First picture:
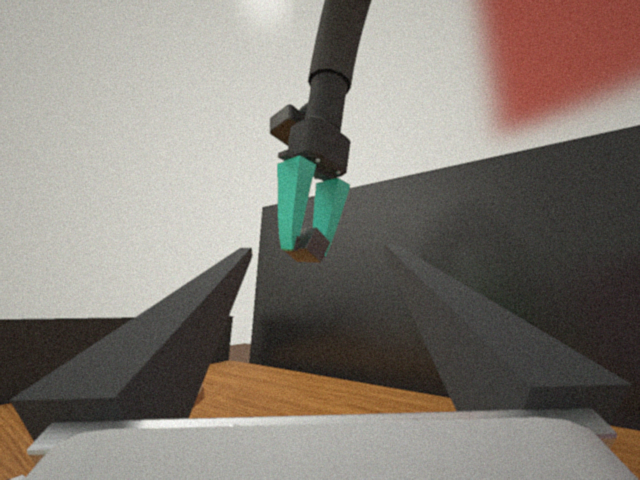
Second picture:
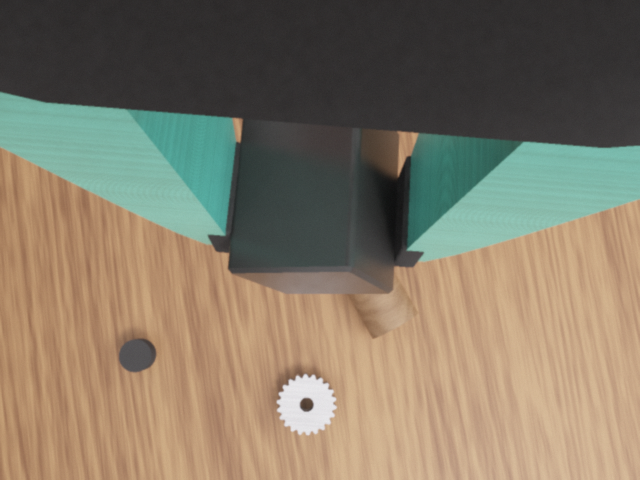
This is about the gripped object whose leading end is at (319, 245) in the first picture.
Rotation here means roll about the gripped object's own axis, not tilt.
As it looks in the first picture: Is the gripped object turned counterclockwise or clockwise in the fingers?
Clockwise
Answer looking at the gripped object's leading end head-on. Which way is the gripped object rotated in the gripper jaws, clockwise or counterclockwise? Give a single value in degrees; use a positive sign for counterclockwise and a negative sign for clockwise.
-24.6
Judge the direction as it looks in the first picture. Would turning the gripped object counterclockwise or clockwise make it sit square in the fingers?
Counterclockwise
